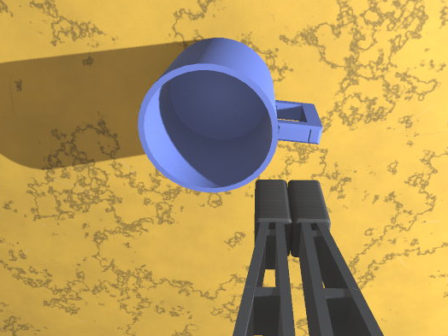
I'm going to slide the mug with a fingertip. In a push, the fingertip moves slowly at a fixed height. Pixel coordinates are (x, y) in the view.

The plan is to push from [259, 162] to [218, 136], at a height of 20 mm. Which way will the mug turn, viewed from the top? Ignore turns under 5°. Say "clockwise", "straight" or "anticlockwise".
clockwise

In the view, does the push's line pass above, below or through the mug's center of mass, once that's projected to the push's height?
Below it

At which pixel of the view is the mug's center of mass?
[224, 108]

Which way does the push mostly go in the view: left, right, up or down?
left
